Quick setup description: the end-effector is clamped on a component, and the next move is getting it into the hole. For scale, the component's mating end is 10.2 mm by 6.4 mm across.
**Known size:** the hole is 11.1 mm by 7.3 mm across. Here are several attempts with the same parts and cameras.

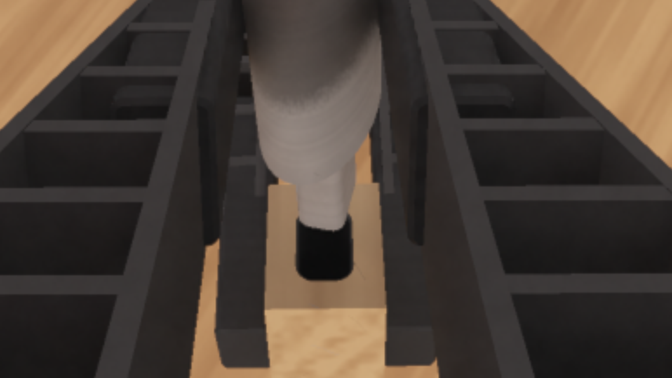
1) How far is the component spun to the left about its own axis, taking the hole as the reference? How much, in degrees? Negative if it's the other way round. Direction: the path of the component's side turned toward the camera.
+14
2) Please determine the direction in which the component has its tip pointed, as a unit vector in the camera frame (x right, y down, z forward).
[0.06, 0.79, 0.61]

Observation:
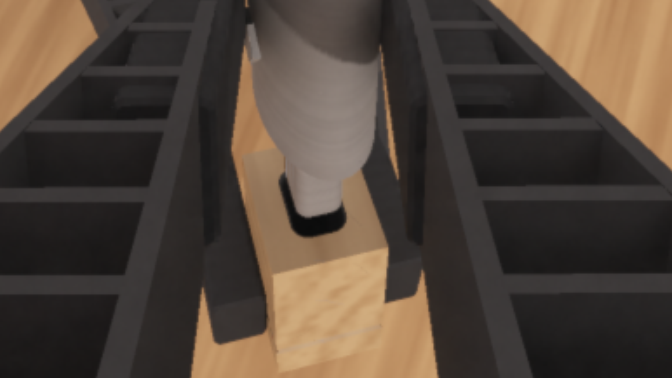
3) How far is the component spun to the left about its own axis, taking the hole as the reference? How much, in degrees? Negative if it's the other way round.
0
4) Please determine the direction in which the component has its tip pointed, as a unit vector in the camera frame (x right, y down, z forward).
[0.01, 0.75, 0.66]

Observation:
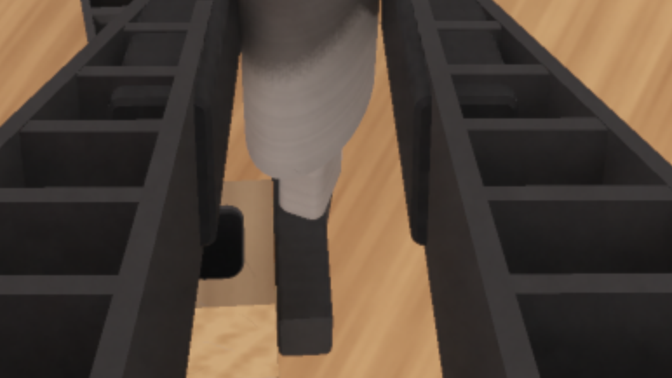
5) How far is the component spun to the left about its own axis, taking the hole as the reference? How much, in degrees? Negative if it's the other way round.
+23
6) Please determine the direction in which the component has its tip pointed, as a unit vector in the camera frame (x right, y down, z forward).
[0.00, 0.76, 0.65]

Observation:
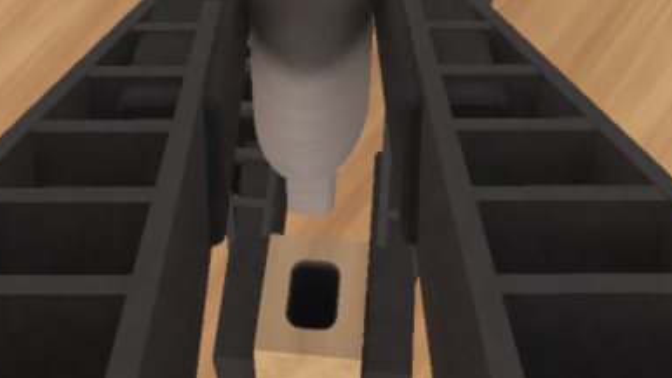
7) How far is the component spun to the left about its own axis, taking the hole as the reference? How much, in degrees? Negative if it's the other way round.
0
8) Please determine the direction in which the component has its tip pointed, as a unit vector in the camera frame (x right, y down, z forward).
[0.01, 0.75, 0.66]

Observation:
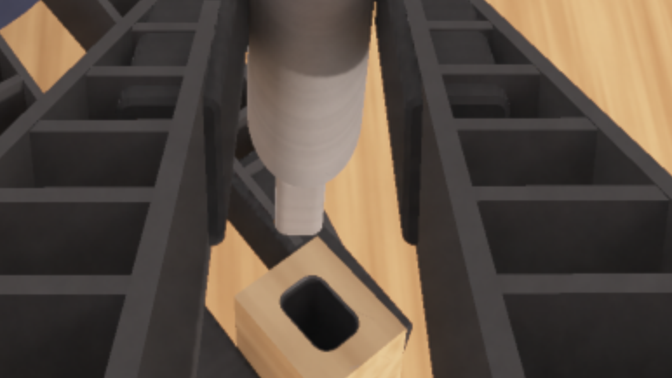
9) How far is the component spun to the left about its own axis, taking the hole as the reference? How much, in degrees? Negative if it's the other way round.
+40
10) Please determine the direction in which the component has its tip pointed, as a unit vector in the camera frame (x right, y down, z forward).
[-0.04, 0.81, 0.59]

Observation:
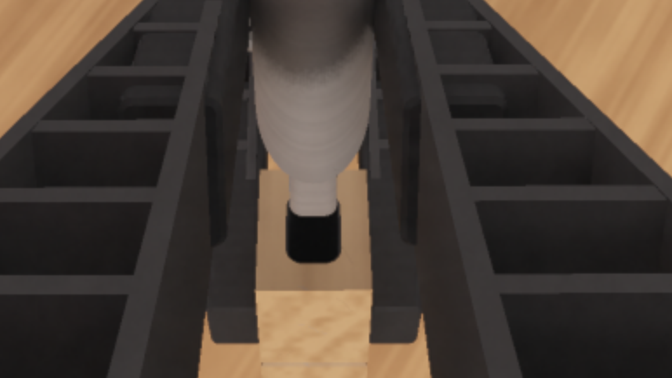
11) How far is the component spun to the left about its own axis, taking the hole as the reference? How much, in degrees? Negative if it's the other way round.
0
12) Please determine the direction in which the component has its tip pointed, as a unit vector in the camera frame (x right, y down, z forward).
[0.01, 0.75, 0.66]

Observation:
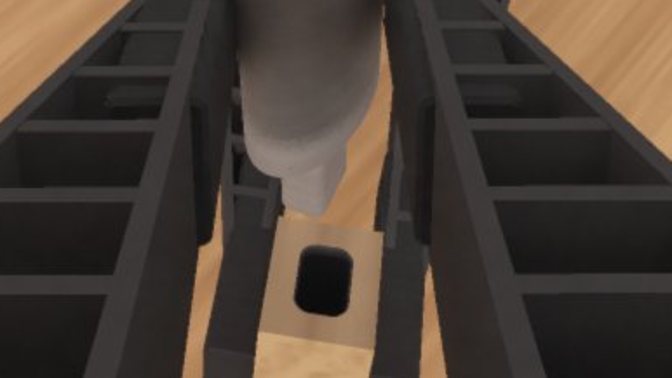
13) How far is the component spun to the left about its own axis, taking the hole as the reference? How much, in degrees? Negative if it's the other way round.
+17
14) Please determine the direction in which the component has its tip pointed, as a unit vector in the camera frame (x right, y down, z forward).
[0.01, 0.75, 0.66]
